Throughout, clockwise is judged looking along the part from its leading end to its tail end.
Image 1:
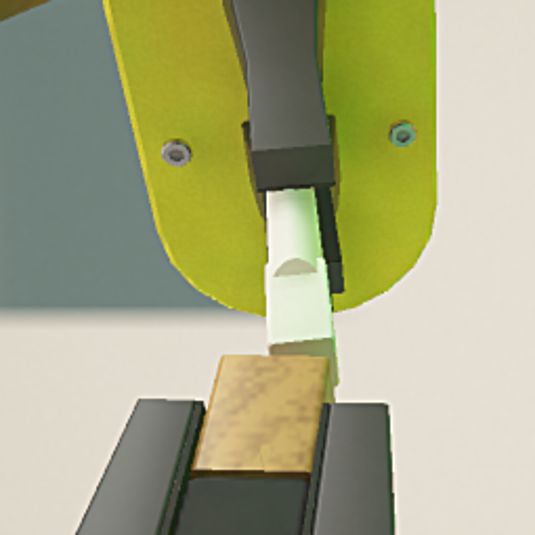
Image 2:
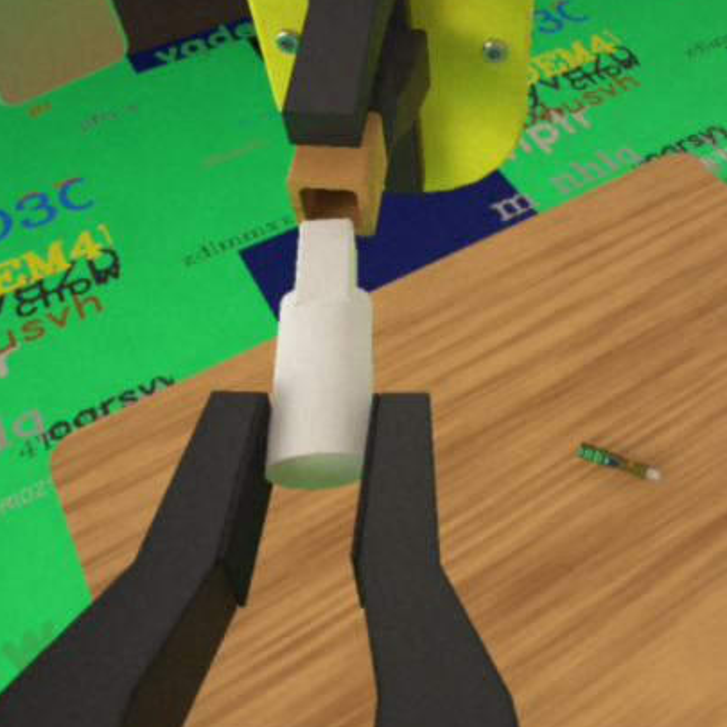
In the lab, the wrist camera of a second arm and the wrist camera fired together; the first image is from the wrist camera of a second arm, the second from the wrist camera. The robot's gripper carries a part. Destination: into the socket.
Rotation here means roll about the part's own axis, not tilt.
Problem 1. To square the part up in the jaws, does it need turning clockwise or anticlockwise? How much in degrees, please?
0°
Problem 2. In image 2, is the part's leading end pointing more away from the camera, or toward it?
away
